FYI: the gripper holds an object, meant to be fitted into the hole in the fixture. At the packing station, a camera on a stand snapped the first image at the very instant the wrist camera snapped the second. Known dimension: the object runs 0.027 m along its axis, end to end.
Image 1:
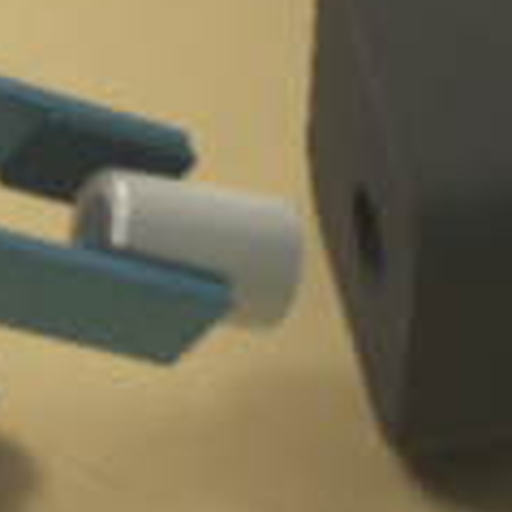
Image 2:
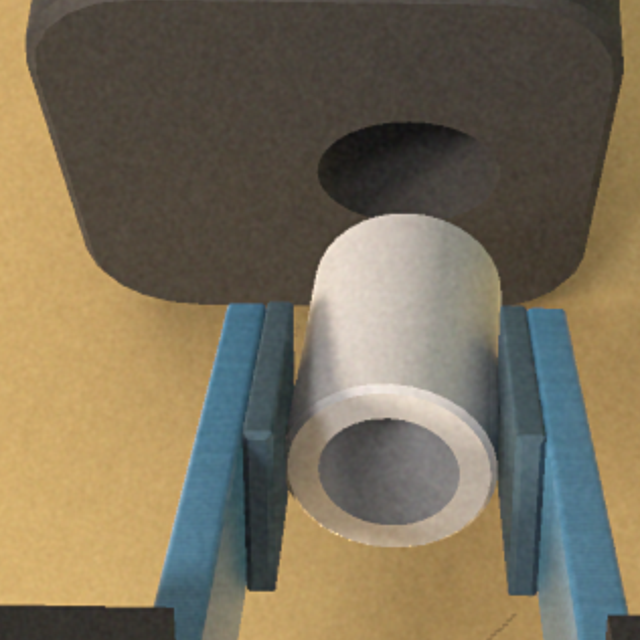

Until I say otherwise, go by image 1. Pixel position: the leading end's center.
(270, 267)
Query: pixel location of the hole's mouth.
(370, 250)
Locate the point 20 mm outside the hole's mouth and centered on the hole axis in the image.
(227, 273)
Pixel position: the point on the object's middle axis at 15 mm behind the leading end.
(172, 249)
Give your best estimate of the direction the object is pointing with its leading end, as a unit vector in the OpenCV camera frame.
[0.89, 0.16, 0.43]
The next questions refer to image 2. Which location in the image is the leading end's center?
(407, 292)
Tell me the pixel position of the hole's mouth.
(408, 174)
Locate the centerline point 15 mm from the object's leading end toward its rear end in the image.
(397, 386)
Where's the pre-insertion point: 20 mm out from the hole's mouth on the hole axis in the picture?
(406, 346)
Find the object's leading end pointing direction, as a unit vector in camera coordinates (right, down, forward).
[0.07, -0.56, 0.82]
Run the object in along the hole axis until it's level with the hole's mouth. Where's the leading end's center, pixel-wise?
(409, 174)
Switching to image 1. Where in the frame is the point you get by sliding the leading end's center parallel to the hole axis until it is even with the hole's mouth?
(370, 250)
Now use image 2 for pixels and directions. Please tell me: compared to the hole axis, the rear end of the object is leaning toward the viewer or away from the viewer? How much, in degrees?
26° toward
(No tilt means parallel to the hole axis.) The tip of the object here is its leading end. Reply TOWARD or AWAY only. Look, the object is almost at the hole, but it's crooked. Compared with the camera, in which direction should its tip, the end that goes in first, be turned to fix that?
TOWARD
